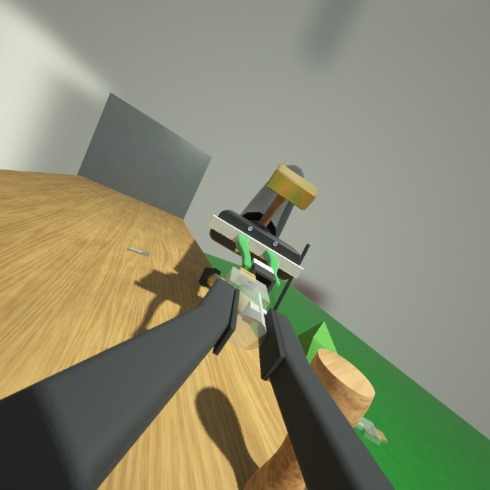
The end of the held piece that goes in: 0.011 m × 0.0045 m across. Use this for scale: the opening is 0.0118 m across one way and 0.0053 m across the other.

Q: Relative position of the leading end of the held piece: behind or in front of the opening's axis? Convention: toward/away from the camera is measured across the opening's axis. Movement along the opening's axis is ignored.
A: in front
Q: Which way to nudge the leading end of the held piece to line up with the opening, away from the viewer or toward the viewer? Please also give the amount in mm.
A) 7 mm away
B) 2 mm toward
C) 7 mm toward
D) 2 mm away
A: A
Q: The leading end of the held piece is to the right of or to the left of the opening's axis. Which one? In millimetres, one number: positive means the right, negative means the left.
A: -9
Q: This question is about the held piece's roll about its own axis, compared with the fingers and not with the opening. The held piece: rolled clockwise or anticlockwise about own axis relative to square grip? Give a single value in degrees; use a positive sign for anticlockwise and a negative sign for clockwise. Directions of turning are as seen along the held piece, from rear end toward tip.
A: 0
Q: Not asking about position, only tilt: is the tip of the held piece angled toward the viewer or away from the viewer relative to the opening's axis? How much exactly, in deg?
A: toward, 1 degree
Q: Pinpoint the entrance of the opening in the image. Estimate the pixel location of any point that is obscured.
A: [261, 280]
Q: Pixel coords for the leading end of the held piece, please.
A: [246, 273]
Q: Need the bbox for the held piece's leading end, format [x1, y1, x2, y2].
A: [237, 266, 255, 280]
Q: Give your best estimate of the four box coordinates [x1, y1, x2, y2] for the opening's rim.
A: [251, 273, 271, 288]
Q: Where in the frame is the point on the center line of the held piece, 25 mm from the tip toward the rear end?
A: [246, 292]
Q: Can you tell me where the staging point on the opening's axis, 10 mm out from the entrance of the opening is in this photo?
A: [262, 287]
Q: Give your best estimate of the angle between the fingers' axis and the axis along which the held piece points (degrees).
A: 1 degree
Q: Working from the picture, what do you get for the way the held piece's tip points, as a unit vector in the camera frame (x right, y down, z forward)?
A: [-0.01, -0.20, 0.98]
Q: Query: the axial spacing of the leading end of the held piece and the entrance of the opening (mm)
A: 4 mm
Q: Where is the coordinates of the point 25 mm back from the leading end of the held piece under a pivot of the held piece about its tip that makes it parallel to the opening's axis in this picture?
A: [245, 291]
